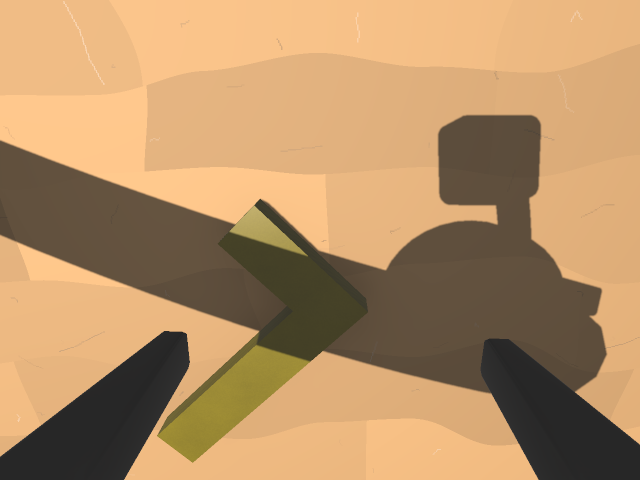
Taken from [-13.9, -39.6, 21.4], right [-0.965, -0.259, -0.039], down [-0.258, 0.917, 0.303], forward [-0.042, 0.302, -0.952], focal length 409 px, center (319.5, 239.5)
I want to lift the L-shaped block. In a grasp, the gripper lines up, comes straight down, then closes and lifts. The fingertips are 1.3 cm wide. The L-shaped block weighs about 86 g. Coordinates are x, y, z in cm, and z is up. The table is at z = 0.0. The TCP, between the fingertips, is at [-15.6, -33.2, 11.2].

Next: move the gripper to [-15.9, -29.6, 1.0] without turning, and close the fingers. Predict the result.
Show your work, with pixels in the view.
Open fingertips: [246, 301] and [399, 304]
Their height above the table: 1.0 cm
Way in: clear.
The fingers overlap it by 0.7 cm from their tips.
Width at the pads: 4.7 cm
Once gripped, the pads press on it about 20° from head-on.
Weight: about 86 g
Center of mass: [262, 341], 4.3 cm horizontally from the middle of where it's gripped
The pads can hold that.
Answer: It's held firmly, and lifts cleanly.

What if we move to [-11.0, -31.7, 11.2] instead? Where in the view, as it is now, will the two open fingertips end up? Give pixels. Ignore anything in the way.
[27, 352] and [310, 359]

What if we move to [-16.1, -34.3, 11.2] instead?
[208, 321] and [510, 328]

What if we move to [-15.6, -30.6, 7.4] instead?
[210, 349] and [424, 355]
